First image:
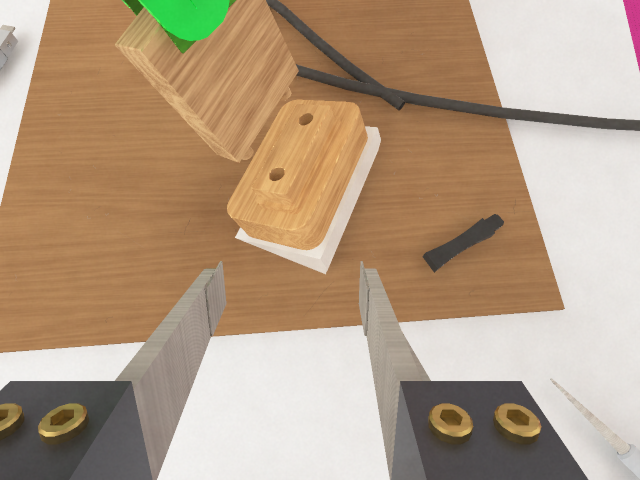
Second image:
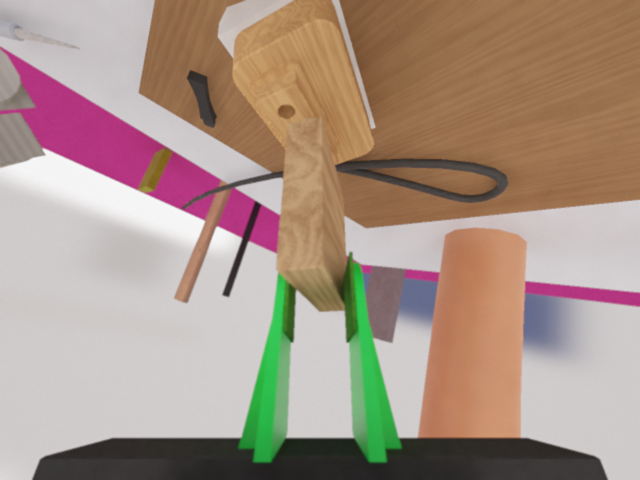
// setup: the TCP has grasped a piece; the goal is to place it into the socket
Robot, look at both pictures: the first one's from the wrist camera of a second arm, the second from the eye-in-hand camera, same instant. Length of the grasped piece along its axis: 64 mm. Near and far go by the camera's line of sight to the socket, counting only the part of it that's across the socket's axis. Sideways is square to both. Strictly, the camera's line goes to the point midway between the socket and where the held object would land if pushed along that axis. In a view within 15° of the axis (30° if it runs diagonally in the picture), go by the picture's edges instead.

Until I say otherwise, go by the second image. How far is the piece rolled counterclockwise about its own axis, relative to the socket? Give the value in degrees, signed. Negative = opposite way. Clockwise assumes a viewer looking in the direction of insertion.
-9
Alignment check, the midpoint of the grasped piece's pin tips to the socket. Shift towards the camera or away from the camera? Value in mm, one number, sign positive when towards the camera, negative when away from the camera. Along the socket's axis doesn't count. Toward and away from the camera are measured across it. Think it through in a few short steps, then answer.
The second image: tip at (320, 153), socket at (303, 137)
The first image: tip at (266, 124), socket at (291, 145)
Let g be the gap along the axis, d the offset away from the second image's camera, and s the offset to the right in the second image
s ≈ 7.0 mm
In the second image it looks 6.8 mm out along the axis: 0.71 g + 0.71 d - 0.03 s = 6.8
In the first image it looks -5.0 mm across the axis (right is positive): 0.92 d - 0.4 s = -5.0
Solving: g = 12.3 mm, d = -2.4 mm
=> -2.4
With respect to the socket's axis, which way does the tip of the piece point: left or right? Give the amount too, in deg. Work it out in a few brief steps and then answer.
Tip at (320, 153)
50 mm back along its center line: (320, 256)
If it were straight, that would be at (332, 259)
The difference has a component of 12.3 px left
At about 2.79 px/mm, that's 12.3 / 2.79 = 4.4 mm
Its rear end leans asin(4.4 / 50) = 5° that way, so its tip points right
=> 5° right
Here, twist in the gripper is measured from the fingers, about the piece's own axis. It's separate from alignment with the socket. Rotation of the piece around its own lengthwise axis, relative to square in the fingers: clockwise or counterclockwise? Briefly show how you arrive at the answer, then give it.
Across its tip, its midline runs from (313, 154) to (326, 151)
Square in the fingers, that would run from (313, 153) to (327, 153)
So it's rolled about 13° counterclockwise
=> counterclockwise
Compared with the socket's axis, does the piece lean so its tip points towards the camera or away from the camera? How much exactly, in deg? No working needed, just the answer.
5° away
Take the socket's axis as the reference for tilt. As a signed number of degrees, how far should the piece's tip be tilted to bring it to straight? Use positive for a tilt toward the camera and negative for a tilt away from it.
+5°
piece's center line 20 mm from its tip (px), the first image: (244, 92)
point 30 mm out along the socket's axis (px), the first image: (262, 93)
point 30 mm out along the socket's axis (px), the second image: (307, 191)
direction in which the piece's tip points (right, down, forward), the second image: [0.00, -0.88, 0.47]
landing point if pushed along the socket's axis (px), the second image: (317, 132)
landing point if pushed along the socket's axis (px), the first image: (278, 143)
